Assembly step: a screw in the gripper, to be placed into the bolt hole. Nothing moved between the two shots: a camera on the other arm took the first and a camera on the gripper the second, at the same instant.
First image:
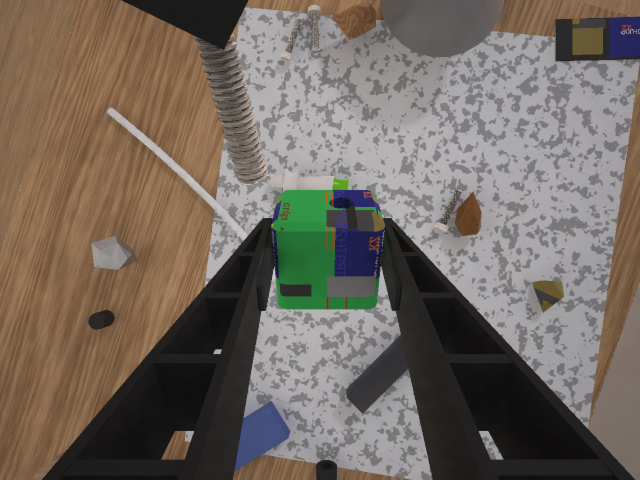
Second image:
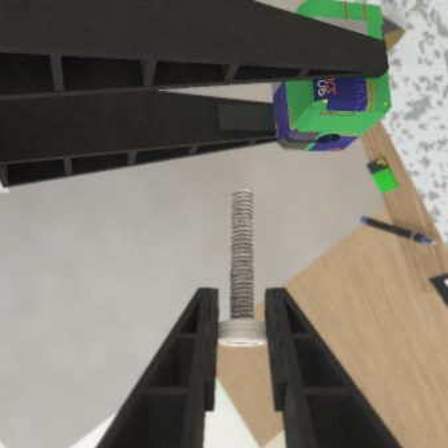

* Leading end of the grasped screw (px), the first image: x=253, y=176
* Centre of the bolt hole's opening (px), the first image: x=341, y=203
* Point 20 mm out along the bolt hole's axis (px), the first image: x=343, y=135
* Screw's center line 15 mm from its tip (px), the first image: x=230, y=95
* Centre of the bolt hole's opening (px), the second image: x=328, y=138
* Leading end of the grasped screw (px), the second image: x=241, y=194
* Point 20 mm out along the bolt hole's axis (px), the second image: x=335, y=203
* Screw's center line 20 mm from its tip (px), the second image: x=241, y=272
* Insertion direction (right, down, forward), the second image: [-0.09, -0.99, 0.05]
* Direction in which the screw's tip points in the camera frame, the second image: [0.00, -0.98, 0.21]
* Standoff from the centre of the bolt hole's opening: 22.8 mm
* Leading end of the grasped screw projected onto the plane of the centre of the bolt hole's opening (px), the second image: x=233, y=104
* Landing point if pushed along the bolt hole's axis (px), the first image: x=262, y=275
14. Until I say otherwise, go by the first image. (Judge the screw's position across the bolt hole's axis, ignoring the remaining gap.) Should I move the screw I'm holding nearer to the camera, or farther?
I should move it farther.
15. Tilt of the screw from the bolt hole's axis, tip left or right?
Right
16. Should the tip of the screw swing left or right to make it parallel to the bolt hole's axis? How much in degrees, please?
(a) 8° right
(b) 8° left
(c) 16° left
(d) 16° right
b
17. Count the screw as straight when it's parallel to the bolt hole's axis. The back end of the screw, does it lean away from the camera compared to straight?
No
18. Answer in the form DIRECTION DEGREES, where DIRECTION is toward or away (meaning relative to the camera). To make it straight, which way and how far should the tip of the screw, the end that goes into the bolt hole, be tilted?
toward 7
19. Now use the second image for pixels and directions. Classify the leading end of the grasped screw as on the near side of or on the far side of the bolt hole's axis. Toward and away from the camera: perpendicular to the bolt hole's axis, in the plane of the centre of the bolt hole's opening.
Near side
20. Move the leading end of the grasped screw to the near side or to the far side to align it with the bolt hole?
Far side
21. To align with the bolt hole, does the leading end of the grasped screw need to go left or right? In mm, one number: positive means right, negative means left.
24.8
